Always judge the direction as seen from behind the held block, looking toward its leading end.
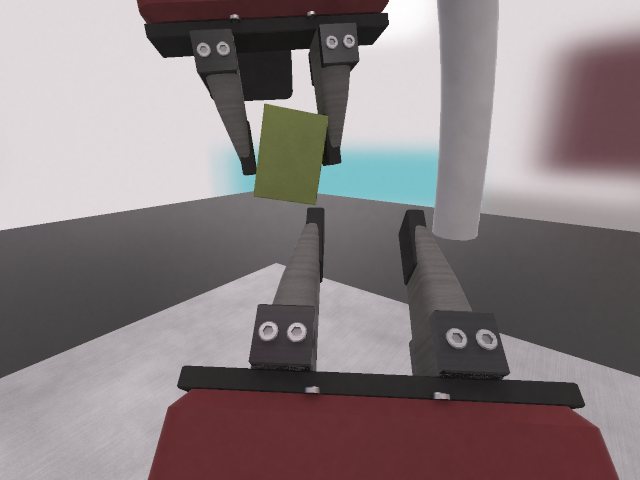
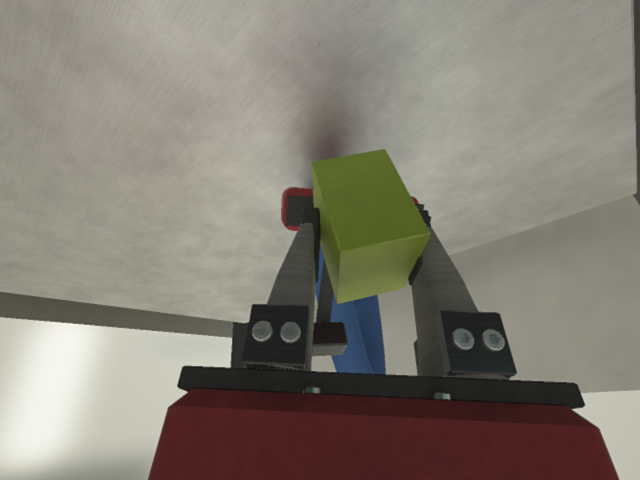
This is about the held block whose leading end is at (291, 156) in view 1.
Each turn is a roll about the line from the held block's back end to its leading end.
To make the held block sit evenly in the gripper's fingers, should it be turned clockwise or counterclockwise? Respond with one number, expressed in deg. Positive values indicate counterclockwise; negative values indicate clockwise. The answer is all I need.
-16
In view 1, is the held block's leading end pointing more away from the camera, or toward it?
toward
